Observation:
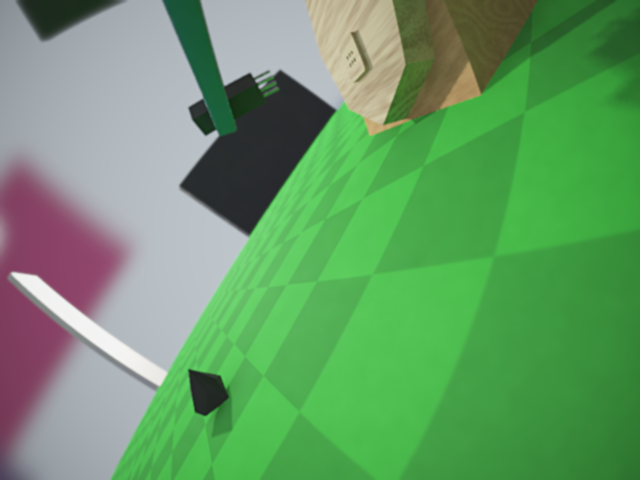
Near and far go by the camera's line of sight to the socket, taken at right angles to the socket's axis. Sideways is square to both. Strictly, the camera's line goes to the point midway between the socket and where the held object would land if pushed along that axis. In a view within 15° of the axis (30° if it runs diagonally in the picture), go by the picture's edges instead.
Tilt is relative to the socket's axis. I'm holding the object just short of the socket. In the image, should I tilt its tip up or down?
Down
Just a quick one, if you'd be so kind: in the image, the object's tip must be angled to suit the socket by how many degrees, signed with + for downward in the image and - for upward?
+9°
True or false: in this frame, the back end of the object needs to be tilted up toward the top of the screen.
True
